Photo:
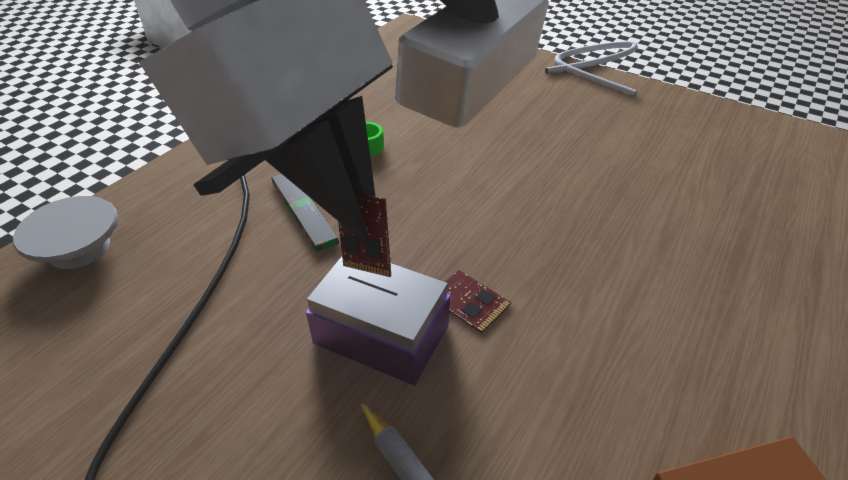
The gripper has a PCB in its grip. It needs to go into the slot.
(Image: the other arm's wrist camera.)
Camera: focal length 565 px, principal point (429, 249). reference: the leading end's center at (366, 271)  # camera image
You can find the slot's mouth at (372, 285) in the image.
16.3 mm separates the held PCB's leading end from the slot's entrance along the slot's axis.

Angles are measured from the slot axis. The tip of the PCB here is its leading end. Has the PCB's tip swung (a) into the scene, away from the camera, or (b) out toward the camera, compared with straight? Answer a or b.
b

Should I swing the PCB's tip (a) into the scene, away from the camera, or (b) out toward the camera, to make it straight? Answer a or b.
a

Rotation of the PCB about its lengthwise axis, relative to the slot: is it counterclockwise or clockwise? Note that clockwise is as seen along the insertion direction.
clockwise

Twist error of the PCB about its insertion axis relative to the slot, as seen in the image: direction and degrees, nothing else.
clockwise 5°

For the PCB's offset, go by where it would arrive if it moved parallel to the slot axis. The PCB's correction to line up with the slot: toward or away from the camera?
Away

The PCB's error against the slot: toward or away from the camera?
Toward

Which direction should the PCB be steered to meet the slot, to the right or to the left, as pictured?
It should be steered to the right.
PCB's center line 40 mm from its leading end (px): (360, 201)
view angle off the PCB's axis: 64°
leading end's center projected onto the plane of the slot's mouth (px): (368, 291)
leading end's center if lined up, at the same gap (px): (370, 265)
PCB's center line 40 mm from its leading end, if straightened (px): (361, 214)
